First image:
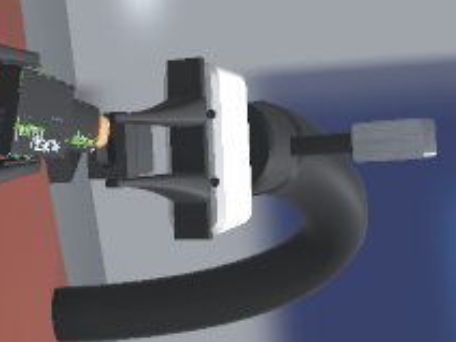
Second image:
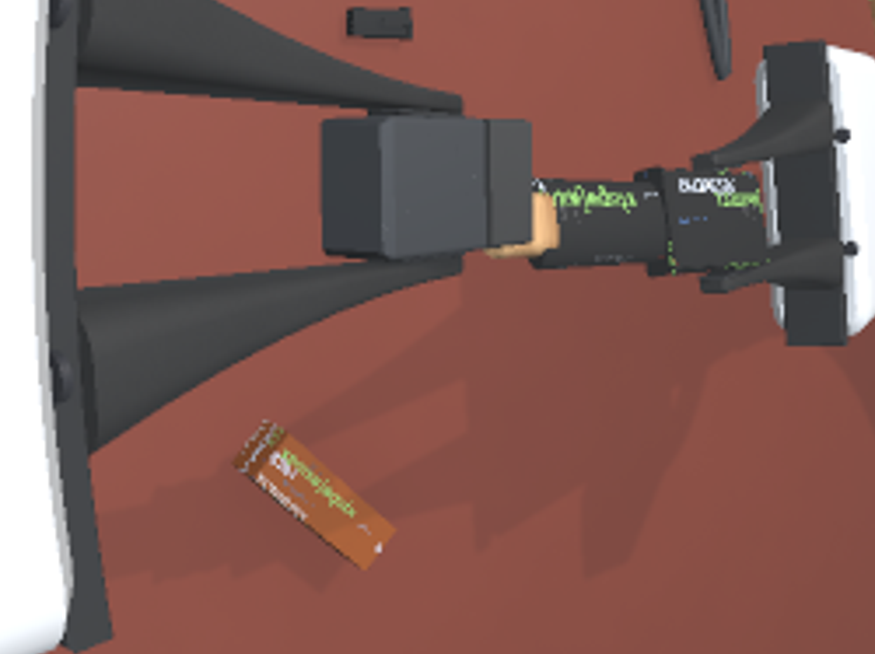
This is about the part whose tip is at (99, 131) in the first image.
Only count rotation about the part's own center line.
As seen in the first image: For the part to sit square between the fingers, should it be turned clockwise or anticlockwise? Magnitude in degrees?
8.3° anticlockwise

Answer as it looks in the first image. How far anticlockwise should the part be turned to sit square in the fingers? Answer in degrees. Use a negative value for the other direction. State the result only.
8.3

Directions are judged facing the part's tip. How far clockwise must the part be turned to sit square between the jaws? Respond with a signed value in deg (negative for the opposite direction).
8.3
